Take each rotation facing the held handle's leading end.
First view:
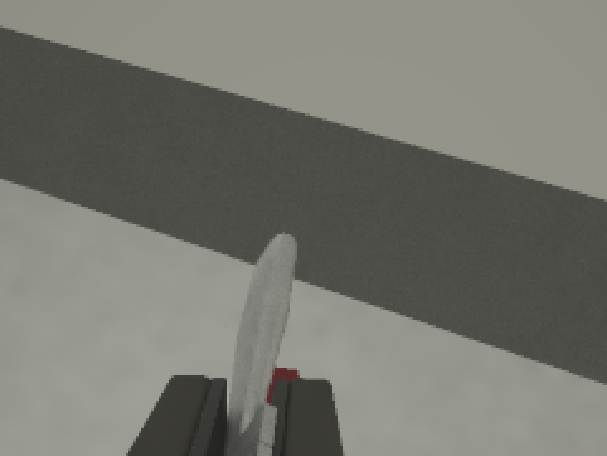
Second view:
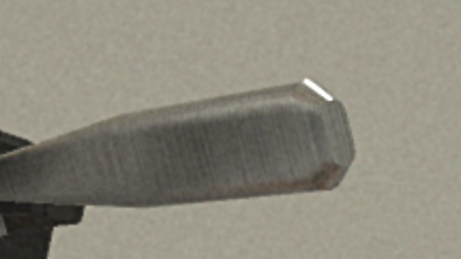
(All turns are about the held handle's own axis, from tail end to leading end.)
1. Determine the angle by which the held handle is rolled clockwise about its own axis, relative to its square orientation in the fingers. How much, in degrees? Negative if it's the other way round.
-32
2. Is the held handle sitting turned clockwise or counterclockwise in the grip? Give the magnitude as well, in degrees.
32° counterclockwise
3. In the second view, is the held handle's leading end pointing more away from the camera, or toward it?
Toward
